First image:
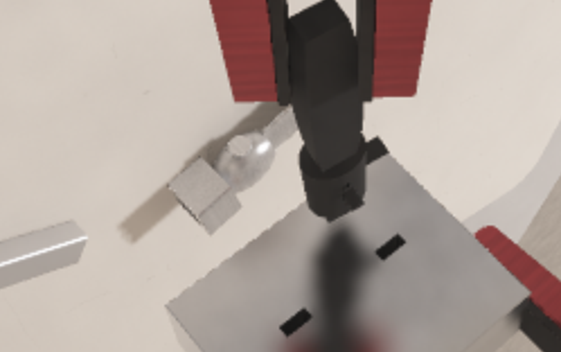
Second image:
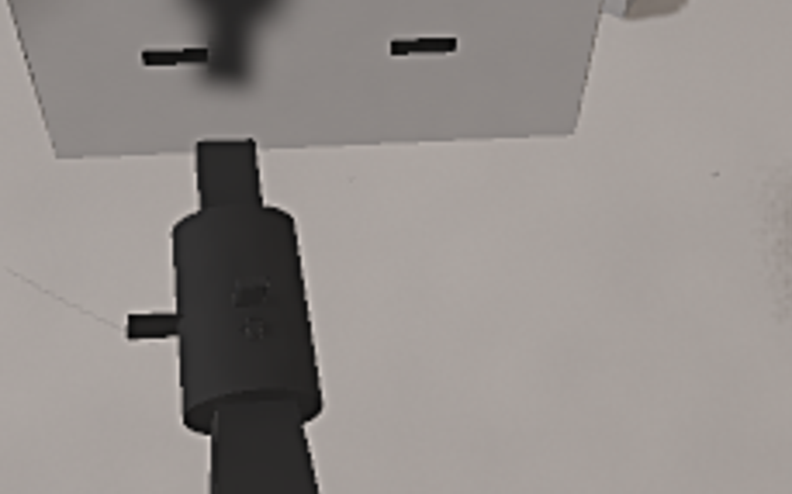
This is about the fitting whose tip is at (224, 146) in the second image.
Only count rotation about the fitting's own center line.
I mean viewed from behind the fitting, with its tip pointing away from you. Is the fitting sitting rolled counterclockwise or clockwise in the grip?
Counterclockwise
